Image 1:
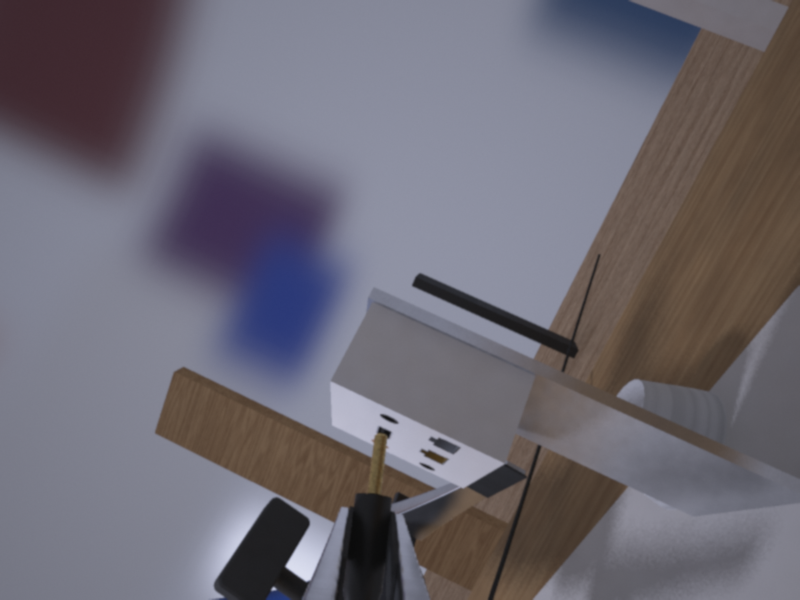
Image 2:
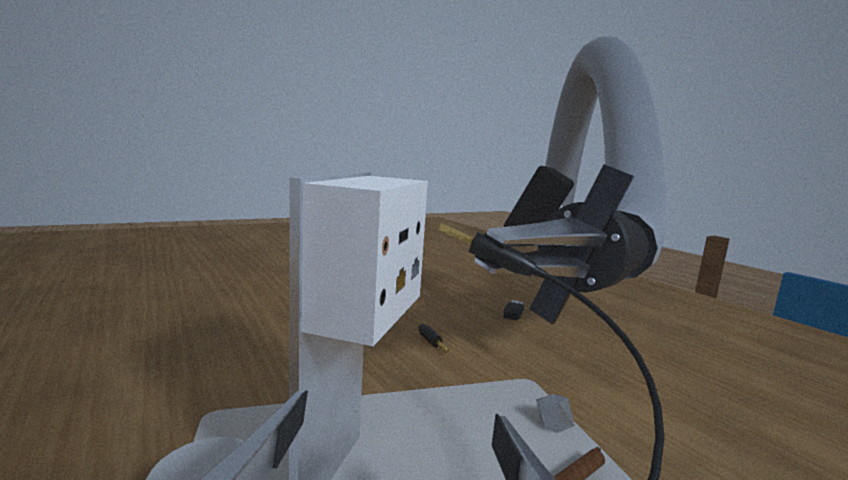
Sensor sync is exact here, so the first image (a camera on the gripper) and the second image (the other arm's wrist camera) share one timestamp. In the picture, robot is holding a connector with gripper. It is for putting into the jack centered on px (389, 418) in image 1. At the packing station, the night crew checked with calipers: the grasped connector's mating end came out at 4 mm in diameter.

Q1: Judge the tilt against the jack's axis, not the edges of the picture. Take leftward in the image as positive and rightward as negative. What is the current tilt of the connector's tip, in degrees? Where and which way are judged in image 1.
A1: 18°

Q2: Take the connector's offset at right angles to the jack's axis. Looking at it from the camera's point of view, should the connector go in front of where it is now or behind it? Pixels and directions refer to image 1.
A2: behind

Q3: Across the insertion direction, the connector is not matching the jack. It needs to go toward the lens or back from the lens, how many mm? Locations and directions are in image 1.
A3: Back from the lens, 10.3 mm.

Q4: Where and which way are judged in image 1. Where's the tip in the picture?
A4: [381, 434]

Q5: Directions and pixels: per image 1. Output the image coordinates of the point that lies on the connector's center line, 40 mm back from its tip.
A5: [363, 580]

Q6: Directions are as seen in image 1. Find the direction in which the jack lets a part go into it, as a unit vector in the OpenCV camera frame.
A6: [0.41, -0.81, 0.43]

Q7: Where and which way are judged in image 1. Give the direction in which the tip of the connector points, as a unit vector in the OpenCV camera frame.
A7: [0.11, -0.89, 0.44]

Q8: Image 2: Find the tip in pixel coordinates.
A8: [439, 226]

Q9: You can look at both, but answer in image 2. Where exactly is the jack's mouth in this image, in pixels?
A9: [418, 227]

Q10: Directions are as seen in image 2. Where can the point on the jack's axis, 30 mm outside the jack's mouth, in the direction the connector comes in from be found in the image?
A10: [480, 235]

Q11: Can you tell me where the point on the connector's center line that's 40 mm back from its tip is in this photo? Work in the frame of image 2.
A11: [515, 261]

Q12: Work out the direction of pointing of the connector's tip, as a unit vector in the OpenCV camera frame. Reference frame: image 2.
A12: [-0.89, -0.42, 0.18]

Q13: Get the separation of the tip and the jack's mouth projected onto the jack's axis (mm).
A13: 8.0 mm

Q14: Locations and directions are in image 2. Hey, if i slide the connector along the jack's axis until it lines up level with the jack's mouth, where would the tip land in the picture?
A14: [424, 224]

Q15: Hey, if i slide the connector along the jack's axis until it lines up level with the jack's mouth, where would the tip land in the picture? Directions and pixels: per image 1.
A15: [392, 411]

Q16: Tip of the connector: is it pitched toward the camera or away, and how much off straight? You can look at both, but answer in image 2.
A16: Toward, 4°

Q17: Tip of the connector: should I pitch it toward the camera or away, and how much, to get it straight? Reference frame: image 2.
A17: Away, 4°
